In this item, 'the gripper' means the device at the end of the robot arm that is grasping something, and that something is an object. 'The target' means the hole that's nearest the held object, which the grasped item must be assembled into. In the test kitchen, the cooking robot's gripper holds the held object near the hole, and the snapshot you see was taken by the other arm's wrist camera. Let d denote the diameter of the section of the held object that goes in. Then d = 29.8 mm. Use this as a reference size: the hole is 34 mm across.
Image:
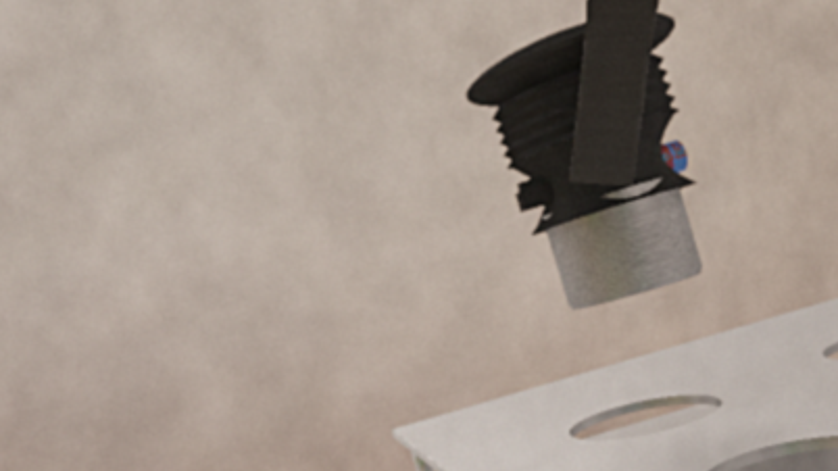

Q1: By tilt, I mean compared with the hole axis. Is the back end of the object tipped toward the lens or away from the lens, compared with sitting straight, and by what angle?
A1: Away from the lens, 4°

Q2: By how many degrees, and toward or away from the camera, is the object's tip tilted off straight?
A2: 4 degrees, toward the camera.

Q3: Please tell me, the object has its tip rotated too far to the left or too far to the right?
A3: Too far to the right.

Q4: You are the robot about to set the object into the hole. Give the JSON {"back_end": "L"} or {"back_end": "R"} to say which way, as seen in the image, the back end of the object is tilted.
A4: {"back_end": "L"}
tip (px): (635,291)
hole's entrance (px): (643,416)
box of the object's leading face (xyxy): [573, 272, 700, 310]
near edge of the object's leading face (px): (637,294)
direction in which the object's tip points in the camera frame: [0.29, 0.96, 0.03]
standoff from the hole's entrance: 2.85 cm
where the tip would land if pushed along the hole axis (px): (664,412)
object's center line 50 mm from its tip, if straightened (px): (582,71)
